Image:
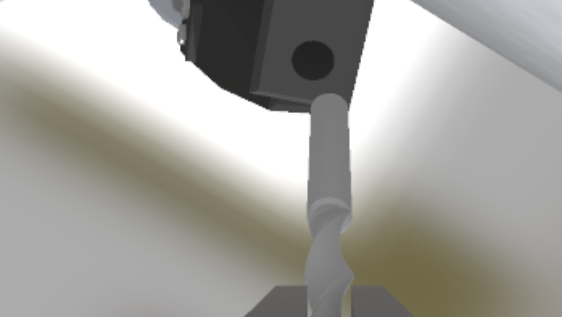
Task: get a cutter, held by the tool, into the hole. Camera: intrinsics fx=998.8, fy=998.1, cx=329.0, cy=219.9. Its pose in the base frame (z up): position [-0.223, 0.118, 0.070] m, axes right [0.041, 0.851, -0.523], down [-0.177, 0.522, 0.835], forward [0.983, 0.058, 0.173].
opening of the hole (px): (313, 60)
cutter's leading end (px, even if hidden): (329, 108)
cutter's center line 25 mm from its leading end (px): (329, 169)
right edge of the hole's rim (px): (334, 61)
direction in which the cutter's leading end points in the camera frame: [0.00, -0.53, 0.85]
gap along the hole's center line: 11.9 mm
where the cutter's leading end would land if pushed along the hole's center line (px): (329, 84)
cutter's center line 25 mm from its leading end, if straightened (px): (329, 169)
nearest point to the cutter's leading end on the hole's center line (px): (312, 84)
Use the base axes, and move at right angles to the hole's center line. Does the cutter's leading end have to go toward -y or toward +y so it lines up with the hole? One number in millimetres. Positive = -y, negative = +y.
5.4
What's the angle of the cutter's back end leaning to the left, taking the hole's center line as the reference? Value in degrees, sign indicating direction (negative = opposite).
0
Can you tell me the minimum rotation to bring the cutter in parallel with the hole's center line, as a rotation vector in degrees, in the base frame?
[0, 0, 0]
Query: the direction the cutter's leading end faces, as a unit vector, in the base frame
[0.93, -0.23, -0.30]
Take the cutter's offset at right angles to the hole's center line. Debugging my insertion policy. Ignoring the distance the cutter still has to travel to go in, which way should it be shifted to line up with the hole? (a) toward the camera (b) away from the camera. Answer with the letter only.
a
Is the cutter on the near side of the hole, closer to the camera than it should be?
No
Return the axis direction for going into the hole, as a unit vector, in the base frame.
[0.93, -0.23, -0.30]
